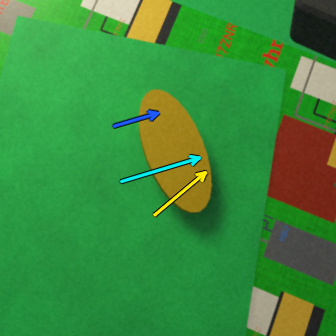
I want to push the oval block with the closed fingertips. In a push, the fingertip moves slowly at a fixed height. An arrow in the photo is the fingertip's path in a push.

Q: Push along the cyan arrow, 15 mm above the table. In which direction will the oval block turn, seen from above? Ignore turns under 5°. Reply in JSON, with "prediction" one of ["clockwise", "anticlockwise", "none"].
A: {"prediction": "anticlockwise"}
